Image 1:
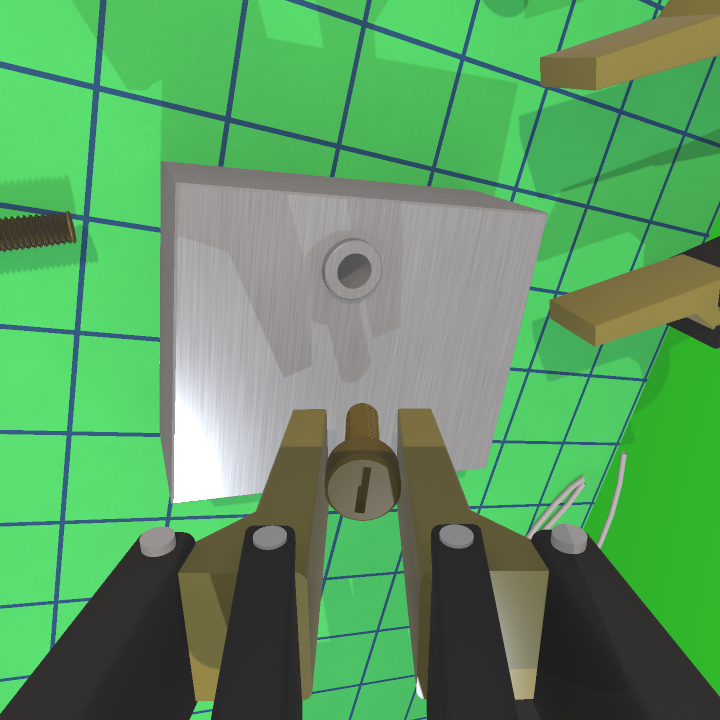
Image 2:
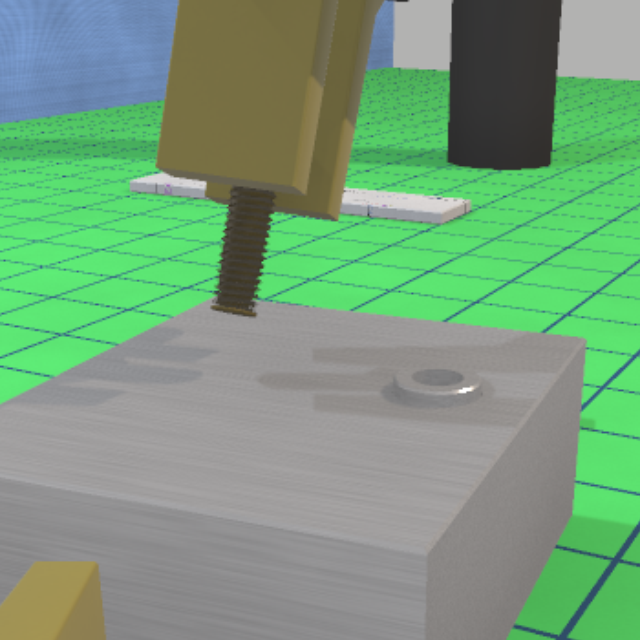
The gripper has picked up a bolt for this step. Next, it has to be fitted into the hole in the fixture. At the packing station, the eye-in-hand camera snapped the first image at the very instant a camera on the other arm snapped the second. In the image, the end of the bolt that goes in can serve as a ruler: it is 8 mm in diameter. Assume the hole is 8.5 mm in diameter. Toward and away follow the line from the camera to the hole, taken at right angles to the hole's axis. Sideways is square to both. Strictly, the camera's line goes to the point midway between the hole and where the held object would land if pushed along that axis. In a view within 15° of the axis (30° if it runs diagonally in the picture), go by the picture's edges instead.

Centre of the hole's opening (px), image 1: x=354, y=271
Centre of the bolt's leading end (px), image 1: x=362, y=416
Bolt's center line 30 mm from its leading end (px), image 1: x=362, y=482
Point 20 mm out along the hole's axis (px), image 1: x=389, y=298
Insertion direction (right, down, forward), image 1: [-0.36, -0.40, 0.84]
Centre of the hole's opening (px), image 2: x=437, y=377
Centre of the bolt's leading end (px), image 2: x=233, y=313
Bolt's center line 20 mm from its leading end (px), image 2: x=253, y=192
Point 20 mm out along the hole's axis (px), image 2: x=441, y=254
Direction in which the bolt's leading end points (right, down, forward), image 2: [-0.17, 0.98, 0.06]
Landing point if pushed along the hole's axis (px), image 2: x=235, y=358
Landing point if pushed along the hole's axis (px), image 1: x=351, y=402
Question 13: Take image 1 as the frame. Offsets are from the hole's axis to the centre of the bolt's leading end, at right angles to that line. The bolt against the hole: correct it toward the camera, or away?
toward the camera
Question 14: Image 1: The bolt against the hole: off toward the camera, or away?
away
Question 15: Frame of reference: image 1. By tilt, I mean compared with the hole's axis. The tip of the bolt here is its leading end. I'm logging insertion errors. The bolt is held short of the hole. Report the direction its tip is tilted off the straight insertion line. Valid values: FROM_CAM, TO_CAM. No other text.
FROM_CAM
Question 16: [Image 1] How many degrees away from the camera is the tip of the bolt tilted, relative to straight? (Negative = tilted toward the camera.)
17°
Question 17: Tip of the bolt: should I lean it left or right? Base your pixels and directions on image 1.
Left.
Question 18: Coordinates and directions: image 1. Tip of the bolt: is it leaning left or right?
Right.
